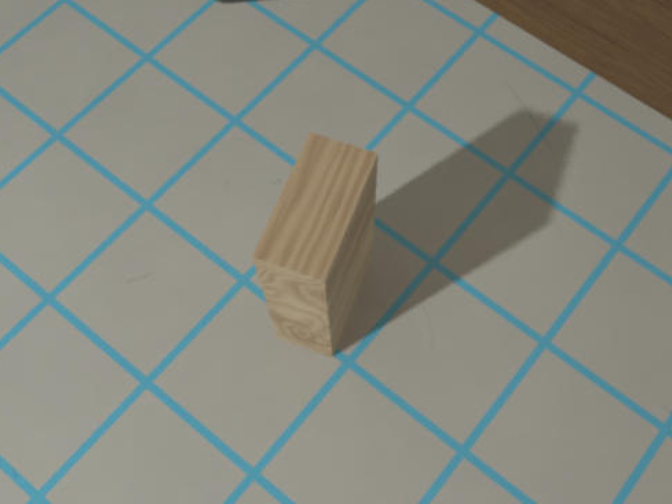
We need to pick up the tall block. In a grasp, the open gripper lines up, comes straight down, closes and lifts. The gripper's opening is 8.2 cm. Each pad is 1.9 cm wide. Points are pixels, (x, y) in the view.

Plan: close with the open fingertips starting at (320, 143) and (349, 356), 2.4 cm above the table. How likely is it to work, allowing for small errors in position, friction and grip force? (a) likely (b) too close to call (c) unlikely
a
